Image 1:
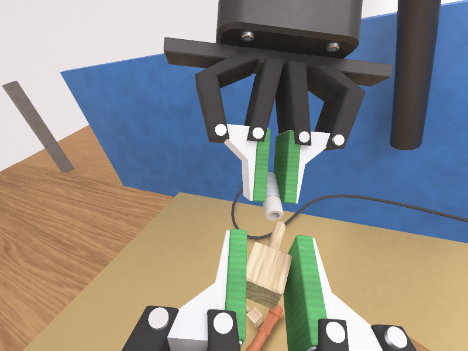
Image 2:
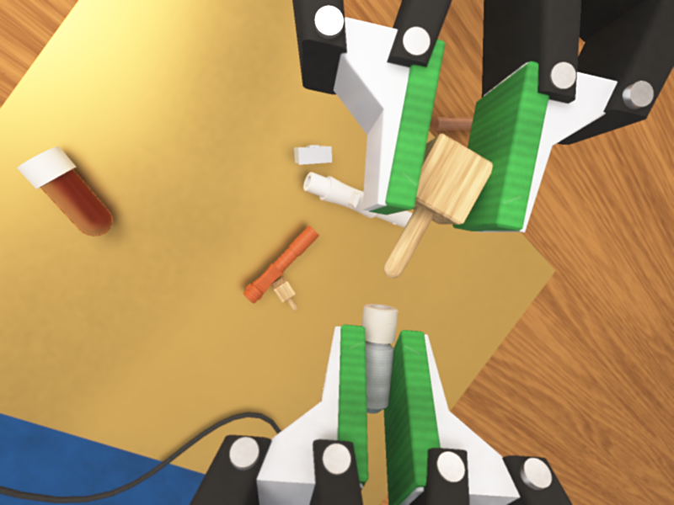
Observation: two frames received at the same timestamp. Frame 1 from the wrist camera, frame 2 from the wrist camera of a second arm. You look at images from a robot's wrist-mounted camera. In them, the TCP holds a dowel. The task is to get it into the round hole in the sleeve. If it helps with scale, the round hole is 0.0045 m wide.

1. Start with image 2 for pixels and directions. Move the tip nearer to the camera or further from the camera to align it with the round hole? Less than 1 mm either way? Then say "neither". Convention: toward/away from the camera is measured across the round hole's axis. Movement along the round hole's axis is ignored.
further

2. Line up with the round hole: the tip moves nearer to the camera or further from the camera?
further

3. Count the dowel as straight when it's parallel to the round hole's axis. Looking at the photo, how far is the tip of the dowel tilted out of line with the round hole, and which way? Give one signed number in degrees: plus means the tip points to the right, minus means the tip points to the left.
-22.9°

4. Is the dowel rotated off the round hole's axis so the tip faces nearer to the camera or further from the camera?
nearer

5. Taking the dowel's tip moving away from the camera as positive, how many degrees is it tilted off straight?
-4.1°

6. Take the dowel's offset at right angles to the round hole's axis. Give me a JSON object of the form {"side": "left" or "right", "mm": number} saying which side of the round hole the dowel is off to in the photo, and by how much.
{"side": "right", "mm": 1.1}

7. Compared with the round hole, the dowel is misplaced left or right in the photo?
Right
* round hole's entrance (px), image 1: (274, 215)
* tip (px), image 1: (281, 222)
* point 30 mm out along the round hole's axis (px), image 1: (287, 288)
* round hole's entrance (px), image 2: (380, 306)
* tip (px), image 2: (388, 276)
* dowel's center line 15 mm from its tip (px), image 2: (423, 214)
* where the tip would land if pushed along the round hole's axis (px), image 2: (385, 312)
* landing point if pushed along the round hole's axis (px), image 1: (277, 206)
